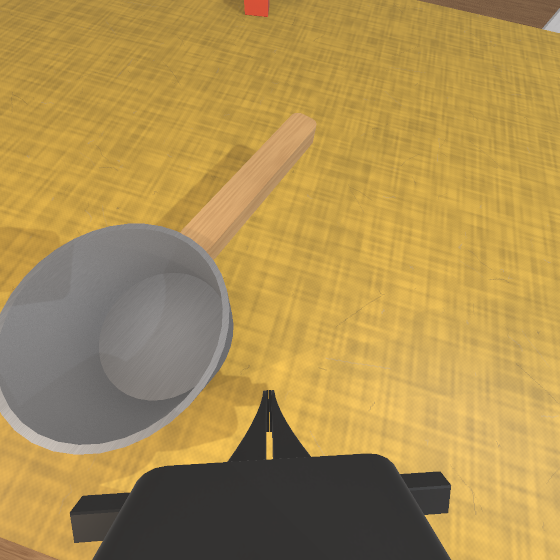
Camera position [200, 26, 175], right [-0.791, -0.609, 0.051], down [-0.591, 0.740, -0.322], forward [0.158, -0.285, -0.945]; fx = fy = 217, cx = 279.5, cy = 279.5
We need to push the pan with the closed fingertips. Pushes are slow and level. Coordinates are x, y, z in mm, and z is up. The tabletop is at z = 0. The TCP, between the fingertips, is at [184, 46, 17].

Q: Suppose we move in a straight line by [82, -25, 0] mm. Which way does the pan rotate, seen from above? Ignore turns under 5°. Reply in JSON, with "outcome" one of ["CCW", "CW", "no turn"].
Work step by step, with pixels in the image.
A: The push goes from [268, 393] to [203, 289].
In the image, it goes mostly up.
The center of mass is at [163, 313]. Projected to the push's height, it's at [168, 315].
The push's line passes right of the center of mass.
Pushing up, right of the center of mass, turns it counterclockwise.
Answer: {"outcome": "CCW"}

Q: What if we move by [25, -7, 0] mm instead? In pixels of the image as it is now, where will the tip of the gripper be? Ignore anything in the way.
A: [246, 359]

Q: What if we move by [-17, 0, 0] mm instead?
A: [290, 412]
